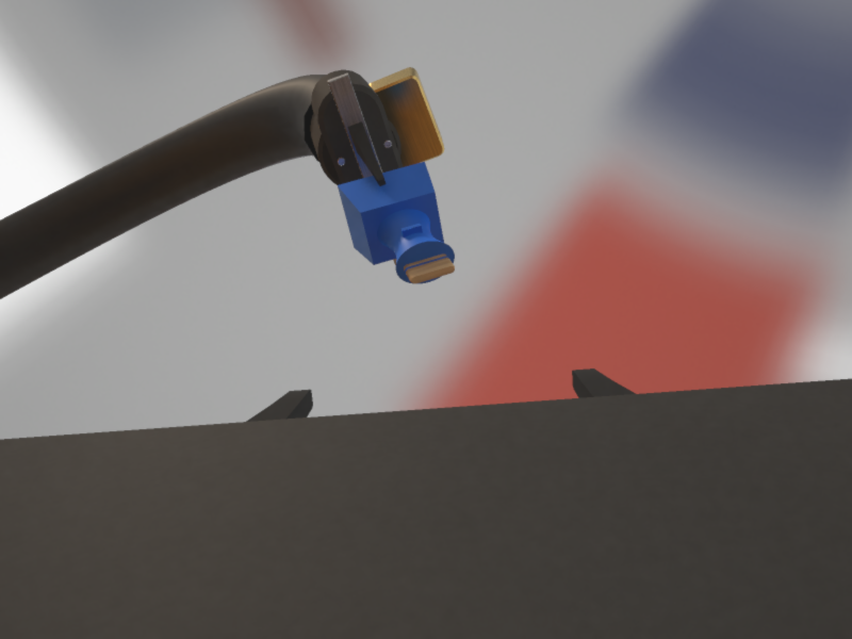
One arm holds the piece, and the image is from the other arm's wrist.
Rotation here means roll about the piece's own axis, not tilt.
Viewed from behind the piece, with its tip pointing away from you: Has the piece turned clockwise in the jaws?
no

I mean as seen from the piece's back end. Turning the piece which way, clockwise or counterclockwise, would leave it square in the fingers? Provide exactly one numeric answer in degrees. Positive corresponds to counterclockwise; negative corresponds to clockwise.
-6
